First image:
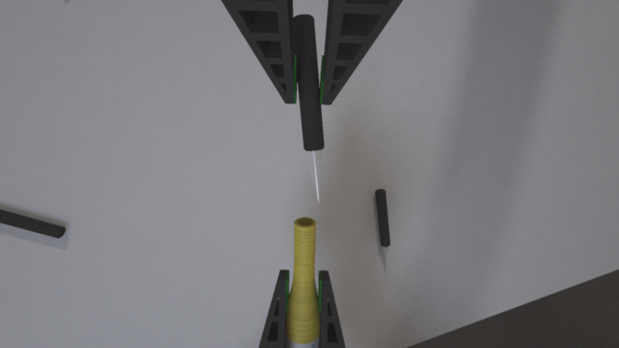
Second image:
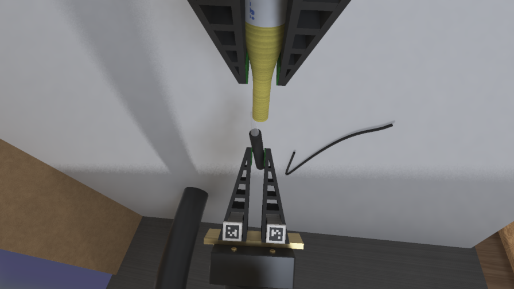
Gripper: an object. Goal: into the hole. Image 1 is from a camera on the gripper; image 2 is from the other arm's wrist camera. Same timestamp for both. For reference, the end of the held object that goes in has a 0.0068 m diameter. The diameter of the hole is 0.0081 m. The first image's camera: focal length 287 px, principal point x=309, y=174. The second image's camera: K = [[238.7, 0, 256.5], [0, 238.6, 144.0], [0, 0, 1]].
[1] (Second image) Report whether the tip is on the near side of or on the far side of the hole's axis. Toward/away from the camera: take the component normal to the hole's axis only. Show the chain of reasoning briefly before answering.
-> The second image: tip at x=251, y=112, hole at x=260, y=116
The first image: tip at x=318, y=201, hole at x=305, y=221
Let g be the gap along the axis, d the offset away from the second image's camera, and s the offset to the right in the second image
s ≈ -6.6 mm
In the second image it looks -3.2 mm out along the axis: 0.71 g - 0.7 d - 0.02 s = -3.2
In the first image it looks 10.8 mm out along the axis: 0.88 g + 0.47 d + 0.01 s = 10.8
Solving: g = 6.4 mm, d = 11.2 mm
Answer: Far side

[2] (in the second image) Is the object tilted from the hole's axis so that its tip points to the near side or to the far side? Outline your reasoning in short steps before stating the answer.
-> Tip at x=251, y=112
50 mm back along its center line: x=257, y=146
If it were straight, that would be at x=250, y=152
The difference has a component of 5.3 px to the far side
At about 0.86 px/mm, that's 5.3 / 0.86 = 6.2 mm
Its tail end leans asin(6.2 / 50) = 7° that way, so its tip points to the near side
Answer: Near side

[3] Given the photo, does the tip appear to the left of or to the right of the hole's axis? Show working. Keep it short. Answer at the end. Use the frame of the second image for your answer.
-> Tip at x=251, y=112, hole at x=260, y=116
Gap along the axis ≈ 6.4 mm
Pushed straight in, it lands at x=251, y=105
Its miss has a component of 9.2 px left
Scale that way ≈ 1.39 px/mm
Offset = 9.2 / 1.39 = 6.6 mm
Answer: Left

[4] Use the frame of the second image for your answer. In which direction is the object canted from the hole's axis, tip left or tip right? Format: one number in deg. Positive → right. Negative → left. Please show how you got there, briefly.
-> Tip at x=251, y=112
50 mm back along its center line: x=257, y=146
If it were straight, that would be at x=250, y=152
The difference has a component of 6.4 px right
At about 1.08 px/mm, that's 6.4 / 1.08 = 5.9 mm
Its tail end leans asin(5.9 / 50) = 7° that way, so its tip points left
Answer: -7

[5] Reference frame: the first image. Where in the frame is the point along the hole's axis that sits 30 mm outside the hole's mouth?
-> x=306, y=164

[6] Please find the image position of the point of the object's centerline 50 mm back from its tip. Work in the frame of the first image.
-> x=310, y=105

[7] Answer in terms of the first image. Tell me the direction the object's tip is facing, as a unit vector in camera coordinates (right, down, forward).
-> [0.09, 0.98, 0.19]

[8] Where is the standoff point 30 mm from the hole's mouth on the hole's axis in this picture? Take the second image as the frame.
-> x=258, y=143

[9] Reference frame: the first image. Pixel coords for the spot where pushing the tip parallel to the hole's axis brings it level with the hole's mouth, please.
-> x=318, y=212
